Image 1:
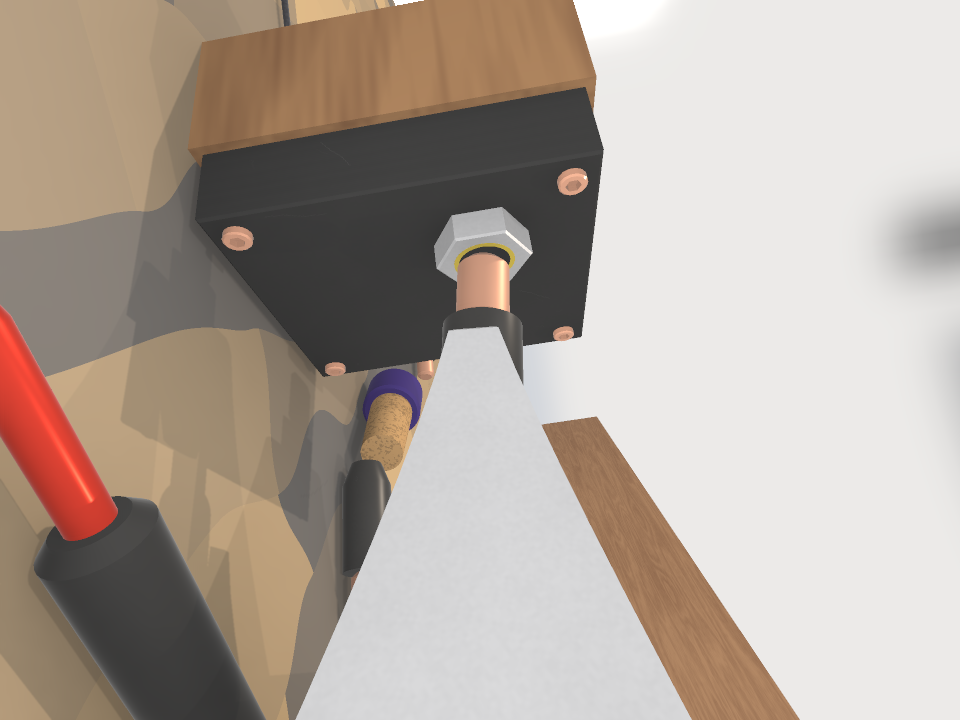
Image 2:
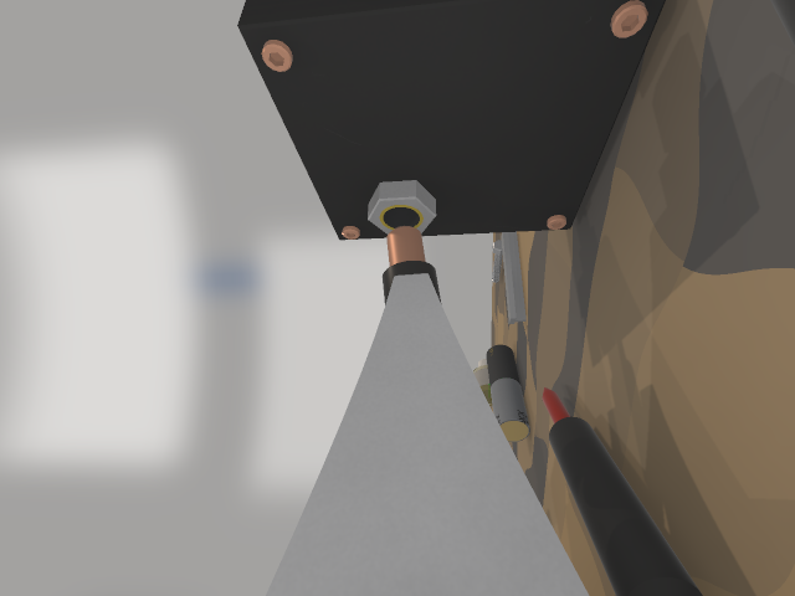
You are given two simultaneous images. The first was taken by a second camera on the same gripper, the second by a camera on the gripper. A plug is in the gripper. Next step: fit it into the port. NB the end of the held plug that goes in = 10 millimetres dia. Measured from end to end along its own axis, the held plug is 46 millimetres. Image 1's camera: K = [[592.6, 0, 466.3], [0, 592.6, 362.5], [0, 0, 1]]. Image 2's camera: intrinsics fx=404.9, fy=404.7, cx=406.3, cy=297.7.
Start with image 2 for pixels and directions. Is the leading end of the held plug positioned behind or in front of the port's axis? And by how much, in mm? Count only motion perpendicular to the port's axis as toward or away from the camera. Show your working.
Image 2: tip at (403, 233), port at (401, 218)
Image 1: tip at (483, 263), port at (484, 262)
Let g be the gap along the axis, d the offset away from image 2's camera, and s the offset to the right in image 2
s ≈ 0.7 mm
In image 2 it looks 4.1 mm out along the axis: 0.8 g + 0.6 d = 4.1
In image 1 it looks 0.1 mm out along the axis: 0.81 g - 0.58 d - 0.08 s = 0.1
Solving: g = 2.6 mm, d = 3.4 mm
Answer: 3.4 mm behind

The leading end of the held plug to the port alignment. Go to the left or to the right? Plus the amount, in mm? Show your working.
Tip at (403, 233), port at (401, 218)
Gap along the axis ≈ 2.6 mm
Pushed straight in, it lands at (403, 225)
Its miss has a component of 2.6 px to the right
Scale that way ≈ 3.52 px/mm
Offset = 2.6 / 3.52 = 0.7 mm
Answer: 0.7 mm left

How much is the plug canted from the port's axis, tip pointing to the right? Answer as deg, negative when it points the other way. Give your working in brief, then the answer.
Tip at (403, 233)
10 mm back along its center line: (407, 262)
If it were straight, that would be at (402, 263)
The difference has a component of 4.9 px to the right
At about 3.64 px/mm, that's 4.9 / 3.64 = 1.3 mm
Its rear end leans asin(1.3 / 10) = 7° that way, so its tip points to the left
Answer: -7
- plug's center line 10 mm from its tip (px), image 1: (482, 308)
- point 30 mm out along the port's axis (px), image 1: (505, 399)
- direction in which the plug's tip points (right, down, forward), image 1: [0.02, -0.91, 0.42]
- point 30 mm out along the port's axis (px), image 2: (397, 317)
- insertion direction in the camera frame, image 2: [0.02, -0.90, 0.43]
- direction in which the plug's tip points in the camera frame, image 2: [-0.11, -0.88, 0.46]
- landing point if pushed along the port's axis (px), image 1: (481, 252)

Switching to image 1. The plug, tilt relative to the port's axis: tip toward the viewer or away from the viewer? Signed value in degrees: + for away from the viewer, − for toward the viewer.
-1

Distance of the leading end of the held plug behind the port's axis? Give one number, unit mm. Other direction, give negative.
-3.4
